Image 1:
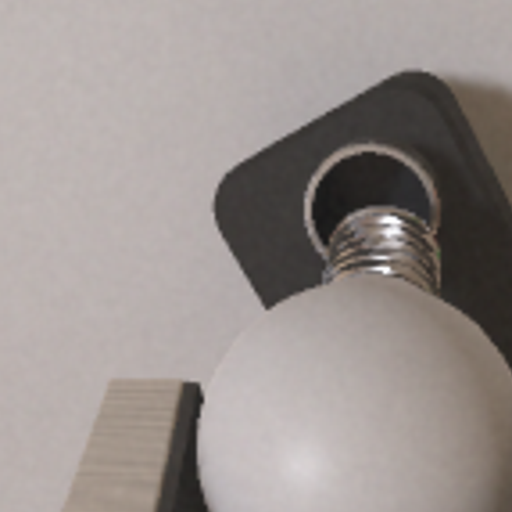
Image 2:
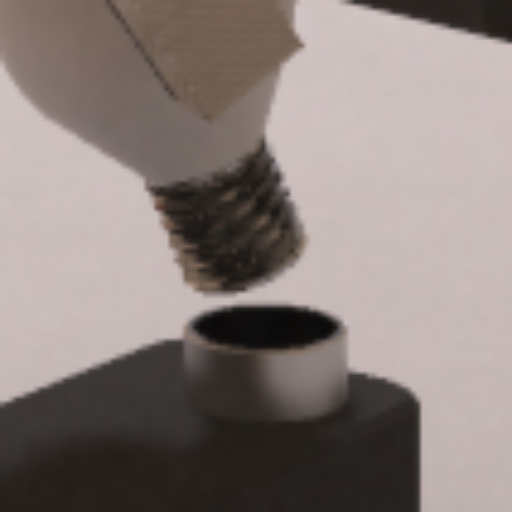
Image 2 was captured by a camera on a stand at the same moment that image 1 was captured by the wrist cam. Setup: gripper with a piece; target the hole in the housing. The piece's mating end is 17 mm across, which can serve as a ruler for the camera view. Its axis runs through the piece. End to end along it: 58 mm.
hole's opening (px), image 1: (371, 213)
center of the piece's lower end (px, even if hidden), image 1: (384, 253)
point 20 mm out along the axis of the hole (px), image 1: (354, 240)
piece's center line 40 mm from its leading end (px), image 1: (363, 450)
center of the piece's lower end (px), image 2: (246, 261)
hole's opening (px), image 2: (265, 326)
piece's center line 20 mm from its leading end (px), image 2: (193, 126)
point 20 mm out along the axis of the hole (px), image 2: (263, 175)
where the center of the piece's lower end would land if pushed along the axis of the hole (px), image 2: (247, 337)
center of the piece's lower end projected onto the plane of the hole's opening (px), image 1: (391, 238)

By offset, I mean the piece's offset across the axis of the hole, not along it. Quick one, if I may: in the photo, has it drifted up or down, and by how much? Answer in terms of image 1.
Down, 3.9 mm

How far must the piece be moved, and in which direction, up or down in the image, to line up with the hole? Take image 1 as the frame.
3.9 mm up

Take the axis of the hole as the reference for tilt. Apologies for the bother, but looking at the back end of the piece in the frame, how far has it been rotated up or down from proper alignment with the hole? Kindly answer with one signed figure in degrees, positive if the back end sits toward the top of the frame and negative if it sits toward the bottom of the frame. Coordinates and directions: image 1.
-22°

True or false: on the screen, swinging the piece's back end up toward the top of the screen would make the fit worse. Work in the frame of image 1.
False

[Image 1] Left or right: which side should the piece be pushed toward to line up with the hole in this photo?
left

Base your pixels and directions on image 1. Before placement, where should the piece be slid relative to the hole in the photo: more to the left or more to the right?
It should be slid more to the left.

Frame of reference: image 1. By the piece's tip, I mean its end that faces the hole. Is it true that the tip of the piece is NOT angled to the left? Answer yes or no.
no

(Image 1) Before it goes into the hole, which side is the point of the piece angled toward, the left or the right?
It's angled toward the left.
